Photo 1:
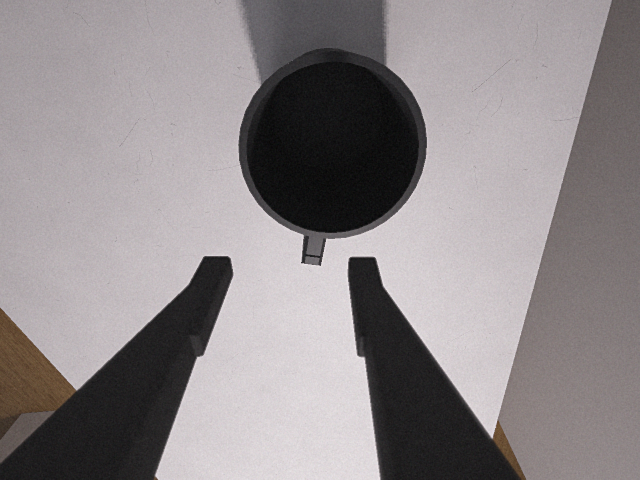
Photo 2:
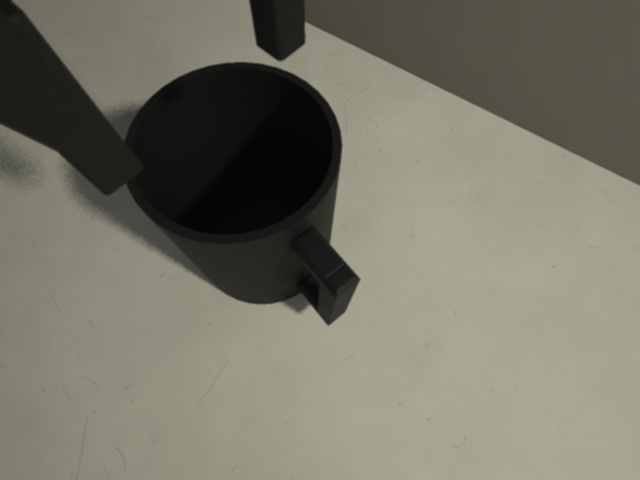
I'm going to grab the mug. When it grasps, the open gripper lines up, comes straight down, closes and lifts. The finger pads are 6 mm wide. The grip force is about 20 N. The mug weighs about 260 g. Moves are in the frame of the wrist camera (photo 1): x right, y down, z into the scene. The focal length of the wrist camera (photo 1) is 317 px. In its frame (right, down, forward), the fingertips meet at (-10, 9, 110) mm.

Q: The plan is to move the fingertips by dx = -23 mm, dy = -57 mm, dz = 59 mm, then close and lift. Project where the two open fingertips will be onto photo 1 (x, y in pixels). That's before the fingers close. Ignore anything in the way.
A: (219, 149) and (294, 150)

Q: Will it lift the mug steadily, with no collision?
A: Yes
